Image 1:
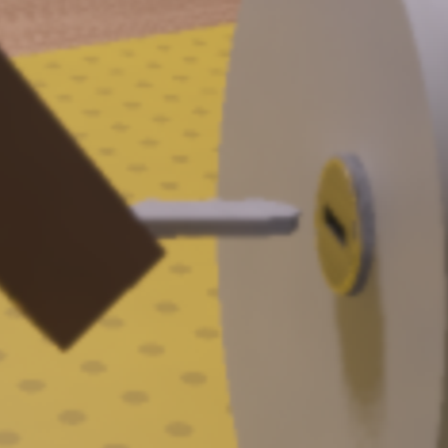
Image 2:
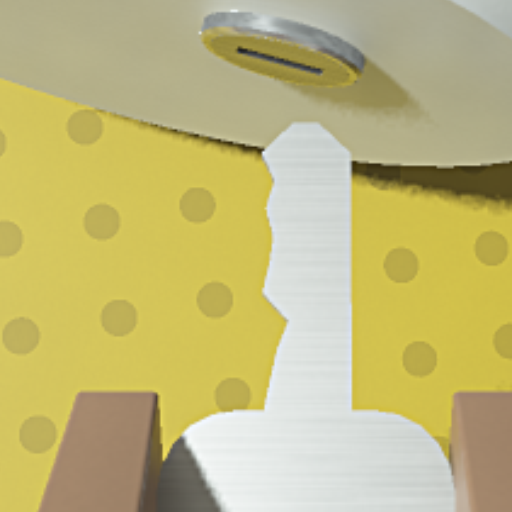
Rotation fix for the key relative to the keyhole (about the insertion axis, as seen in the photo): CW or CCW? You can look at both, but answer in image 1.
CW
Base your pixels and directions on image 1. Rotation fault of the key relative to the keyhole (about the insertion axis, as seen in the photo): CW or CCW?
CCW
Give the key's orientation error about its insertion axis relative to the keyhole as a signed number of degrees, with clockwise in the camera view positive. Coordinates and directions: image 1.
-8.2°
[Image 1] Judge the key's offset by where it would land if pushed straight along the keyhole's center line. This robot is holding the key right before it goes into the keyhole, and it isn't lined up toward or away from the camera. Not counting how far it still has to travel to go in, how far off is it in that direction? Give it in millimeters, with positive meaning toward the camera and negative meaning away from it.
+4.9 mm
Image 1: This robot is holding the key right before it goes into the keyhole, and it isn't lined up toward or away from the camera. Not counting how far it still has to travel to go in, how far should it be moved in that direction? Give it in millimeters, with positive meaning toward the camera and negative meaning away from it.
-4.9 mm
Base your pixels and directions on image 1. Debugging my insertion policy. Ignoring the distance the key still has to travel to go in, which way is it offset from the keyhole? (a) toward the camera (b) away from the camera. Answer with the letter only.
a
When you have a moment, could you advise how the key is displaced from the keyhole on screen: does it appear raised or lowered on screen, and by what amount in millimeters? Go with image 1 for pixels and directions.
Raised, 1.3 mm
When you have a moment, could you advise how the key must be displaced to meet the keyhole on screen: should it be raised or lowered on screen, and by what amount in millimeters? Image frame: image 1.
Lowered, 1.3 mm
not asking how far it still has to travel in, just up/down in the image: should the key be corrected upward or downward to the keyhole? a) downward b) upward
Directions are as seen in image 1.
a
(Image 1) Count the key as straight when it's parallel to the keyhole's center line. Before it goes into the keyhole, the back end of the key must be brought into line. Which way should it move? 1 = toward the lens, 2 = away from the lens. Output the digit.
2
